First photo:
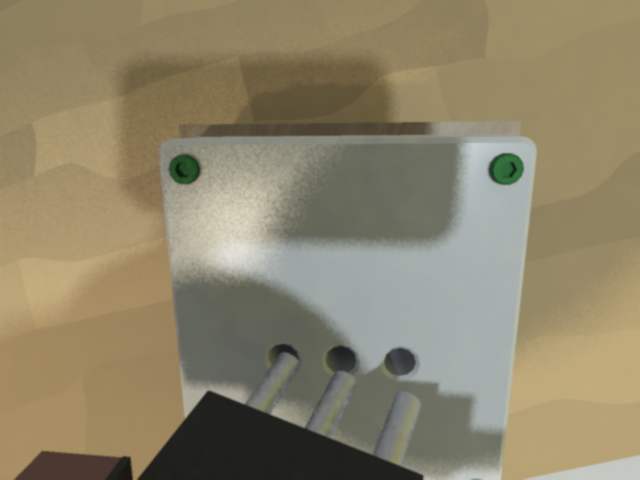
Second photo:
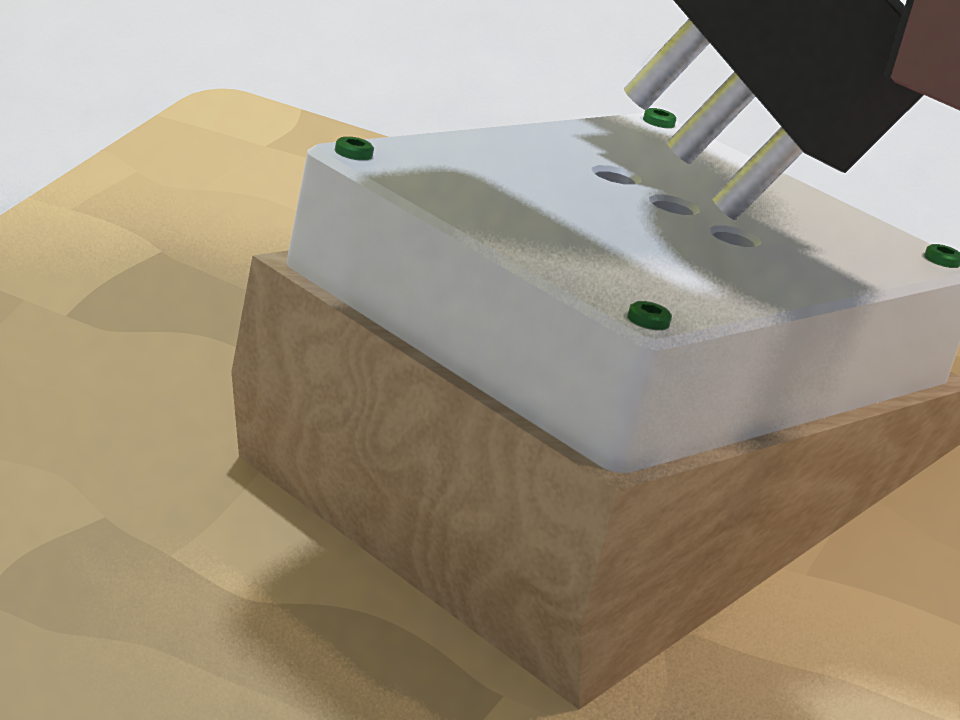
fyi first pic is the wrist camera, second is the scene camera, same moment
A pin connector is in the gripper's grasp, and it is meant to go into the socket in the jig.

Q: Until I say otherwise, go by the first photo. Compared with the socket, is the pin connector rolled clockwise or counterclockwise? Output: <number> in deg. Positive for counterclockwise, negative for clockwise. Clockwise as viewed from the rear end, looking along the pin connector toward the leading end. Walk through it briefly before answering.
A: Across its leading end, its midline runs from (279, 358) to (420, 405)
Matched to the socket, that would run from (280, 359) to (420, 403)
So it's rolled about 2° clockwise
Final answer: -2
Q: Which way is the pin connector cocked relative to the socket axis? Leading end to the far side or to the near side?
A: near side
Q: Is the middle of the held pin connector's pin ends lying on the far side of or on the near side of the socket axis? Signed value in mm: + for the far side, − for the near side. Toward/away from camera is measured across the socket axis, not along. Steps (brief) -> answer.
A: The first photo: leading end at (345, 380), socket at (340, 361)
The second photo: leading end at (678, 152), socket at (674, 204)
Let g be the gap along the axis, d the offset away from the first photo's camera, and s the offset to the right in the first photo
s ≈ 1.1 mm
In the first photo it looks 3.2 mm out along the axis: 0.5 g + 0.87 d - 0.01 s = 3.2
In the second photo it looks 7.6 mm out along the axis: 0.95 g + 0.24 d + 0.2 s = 7.6
Solving: g = 8.0 mm, d = -0.9 mm
Final answer: -0.9
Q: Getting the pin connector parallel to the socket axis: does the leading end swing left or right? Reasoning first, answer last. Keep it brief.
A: Leading end at (345, 380)
10 mm back along its center line: (322, 424)
If it were straight, that would be at (343, 413)
The difference has a component of 20.1 px left
At about 5.97 px/mm, that's 20.1 / 5.97 = 3.4 mm
Its rear end leans asin(3.4 / 10) = 20° that way, so its leading end points right
Final answer: left
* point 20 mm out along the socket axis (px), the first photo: (335, 425)
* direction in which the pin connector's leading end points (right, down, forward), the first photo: [0.43, -0.53, 0.73]
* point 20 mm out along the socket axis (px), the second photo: (708, 77)
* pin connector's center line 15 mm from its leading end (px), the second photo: (749, 79)
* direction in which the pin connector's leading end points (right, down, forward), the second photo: [-0.65, 0.68, 0.34]
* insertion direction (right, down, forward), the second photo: [-0.21, 0.89, 0.40]
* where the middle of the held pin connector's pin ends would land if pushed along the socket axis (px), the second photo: (665, 202)
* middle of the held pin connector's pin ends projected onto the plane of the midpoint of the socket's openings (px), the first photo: (346, 358)
